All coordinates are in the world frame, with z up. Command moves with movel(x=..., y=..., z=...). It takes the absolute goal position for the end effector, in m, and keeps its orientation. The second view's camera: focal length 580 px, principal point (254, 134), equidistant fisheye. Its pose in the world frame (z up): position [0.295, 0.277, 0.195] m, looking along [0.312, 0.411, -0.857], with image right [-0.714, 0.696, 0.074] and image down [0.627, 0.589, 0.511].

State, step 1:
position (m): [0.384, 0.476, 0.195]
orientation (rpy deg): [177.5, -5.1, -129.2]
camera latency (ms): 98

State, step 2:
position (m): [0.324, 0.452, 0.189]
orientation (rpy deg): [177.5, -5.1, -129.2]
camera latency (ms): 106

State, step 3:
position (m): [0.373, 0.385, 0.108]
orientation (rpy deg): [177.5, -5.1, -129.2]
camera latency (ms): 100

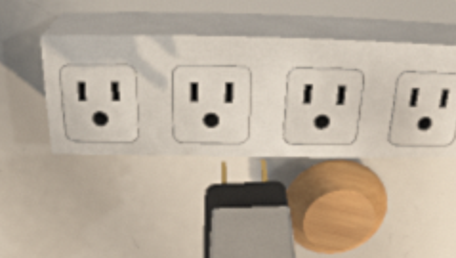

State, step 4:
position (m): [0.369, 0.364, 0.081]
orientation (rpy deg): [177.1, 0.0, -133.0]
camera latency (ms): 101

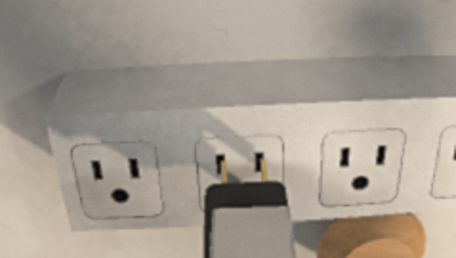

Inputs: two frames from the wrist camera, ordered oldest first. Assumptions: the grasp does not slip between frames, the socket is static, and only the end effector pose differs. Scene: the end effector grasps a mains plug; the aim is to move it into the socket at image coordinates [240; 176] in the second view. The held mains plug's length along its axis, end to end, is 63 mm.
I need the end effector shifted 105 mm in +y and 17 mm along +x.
movel(x=0.386, y=0.469, z=0.081)
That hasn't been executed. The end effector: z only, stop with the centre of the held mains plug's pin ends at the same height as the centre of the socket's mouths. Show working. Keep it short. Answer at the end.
Now at [0.369, 0.364, 0.081]
Move by [0.000, 0.000, -0.003]
x: 0.369 + 0.000 = 0.369
y: 0.364 + 0.000 = 0.364
z: 0.081 - 0.003 = 0.078
Final answer: movel(x=0.369, y=0.364, z=0.078)
